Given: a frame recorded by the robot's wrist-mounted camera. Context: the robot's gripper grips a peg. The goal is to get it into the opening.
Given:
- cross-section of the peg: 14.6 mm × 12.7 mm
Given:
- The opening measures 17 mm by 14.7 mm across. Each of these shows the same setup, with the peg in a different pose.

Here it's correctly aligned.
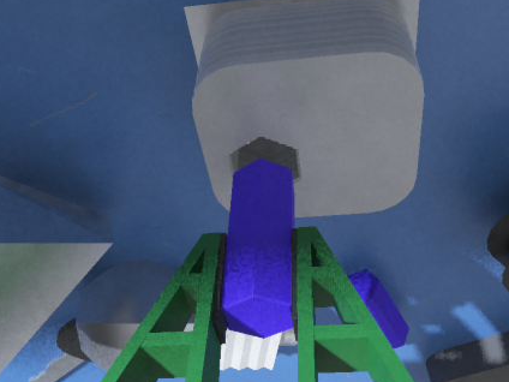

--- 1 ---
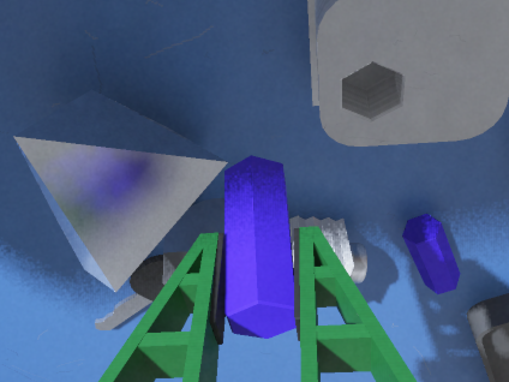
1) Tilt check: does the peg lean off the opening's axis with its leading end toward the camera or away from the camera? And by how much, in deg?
5° toward
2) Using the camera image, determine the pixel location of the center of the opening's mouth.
(371, 93)
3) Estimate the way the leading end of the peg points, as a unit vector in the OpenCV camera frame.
[-0.04, -0.79, 0.61]
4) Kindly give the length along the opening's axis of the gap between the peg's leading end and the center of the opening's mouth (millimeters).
29.9

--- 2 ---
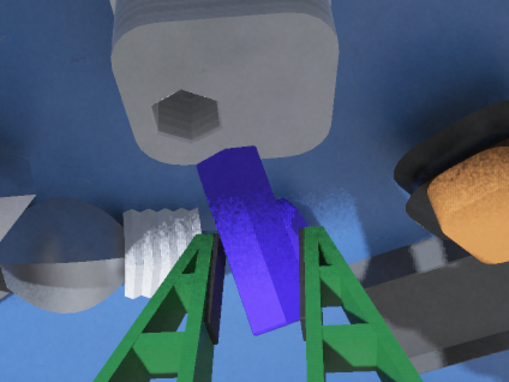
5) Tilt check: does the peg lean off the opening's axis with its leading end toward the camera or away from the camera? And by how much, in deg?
18° toward
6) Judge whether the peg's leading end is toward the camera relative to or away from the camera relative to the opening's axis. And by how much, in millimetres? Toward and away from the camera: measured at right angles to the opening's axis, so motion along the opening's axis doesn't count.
6.3 mm toward
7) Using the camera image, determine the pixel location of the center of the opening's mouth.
(186, 118)
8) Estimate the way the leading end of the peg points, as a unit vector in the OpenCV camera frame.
[-0.33, -0.92, 0.20]
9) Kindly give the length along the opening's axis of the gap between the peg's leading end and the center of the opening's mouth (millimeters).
17.6

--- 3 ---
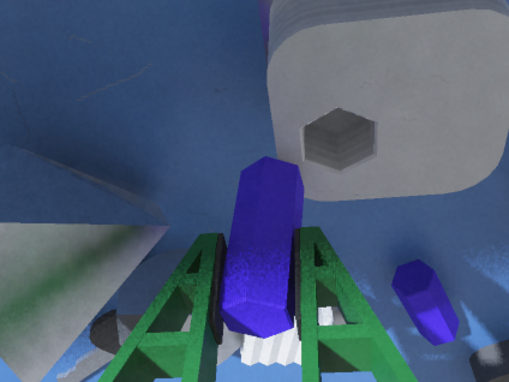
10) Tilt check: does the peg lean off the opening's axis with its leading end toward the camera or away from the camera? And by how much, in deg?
3° toward
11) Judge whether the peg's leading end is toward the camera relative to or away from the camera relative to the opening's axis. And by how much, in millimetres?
8.4 mm away
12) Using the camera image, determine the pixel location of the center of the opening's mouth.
(338, 142)
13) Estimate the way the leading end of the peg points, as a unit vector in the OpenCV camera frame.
[0.10, -0.77, 0.63]
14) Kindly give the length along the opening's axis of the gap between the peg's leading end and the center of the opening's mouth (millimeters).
1.2

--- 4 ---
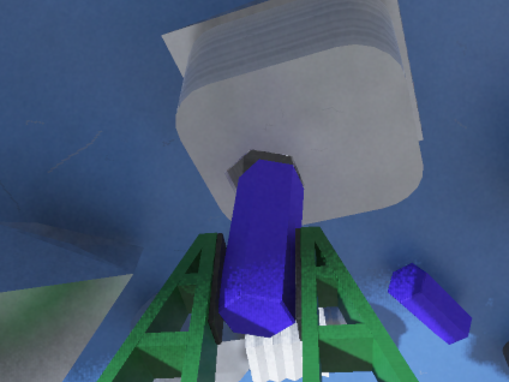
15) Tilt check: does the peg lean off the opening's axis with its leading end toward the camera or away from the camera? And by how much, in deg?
0°
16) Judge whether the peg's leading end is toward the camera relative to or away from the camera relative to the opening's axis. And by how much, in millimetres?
0.7 mm toward
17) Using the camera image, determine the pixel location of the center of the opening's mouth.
(264, 179)
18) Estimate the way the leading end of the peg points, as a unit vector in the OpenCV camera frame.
[0.09, -0.74, 0.67]
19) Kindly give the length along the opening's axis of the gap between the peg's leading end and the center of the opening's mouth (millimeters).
1.6

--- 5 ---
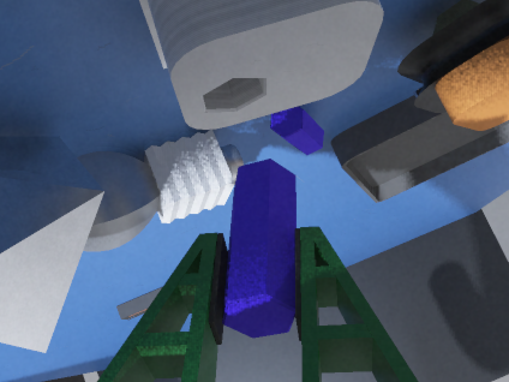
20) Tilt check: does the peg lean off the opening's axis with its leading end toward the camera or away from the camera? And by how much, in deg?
32° away
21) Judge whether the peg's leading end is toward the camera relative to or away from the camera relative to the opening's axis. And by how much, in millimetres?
5.3 mm toward
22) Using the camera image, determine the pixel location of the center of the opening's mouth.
(234, 95)
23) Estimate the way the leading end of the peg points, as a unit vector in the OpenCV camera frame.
[0.03, -0.74, 0.67]
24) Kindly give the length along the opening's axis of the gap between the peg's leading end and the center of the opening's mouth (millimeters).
23.9

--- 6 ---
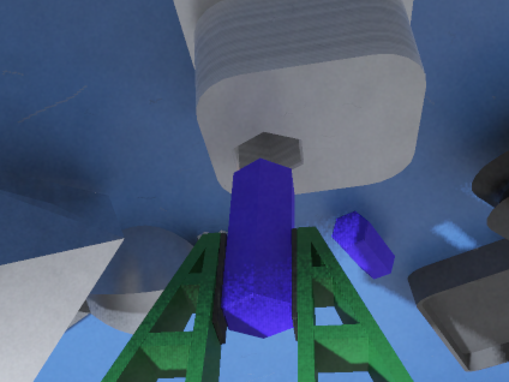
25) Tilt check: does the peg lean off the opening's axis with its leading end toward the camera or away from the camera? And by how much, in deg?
12° away
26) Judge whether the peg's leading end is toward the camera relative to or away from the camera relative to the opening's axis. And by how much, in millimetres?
1.5 mm toward
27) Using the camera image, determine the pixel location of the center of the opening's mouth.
(268, 156)
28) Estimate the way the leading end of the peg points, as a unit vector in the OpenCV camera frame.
[0.03, -0.74, 0.67]
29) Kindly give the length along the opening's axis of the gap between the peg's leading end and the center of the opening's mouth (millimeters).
7.7
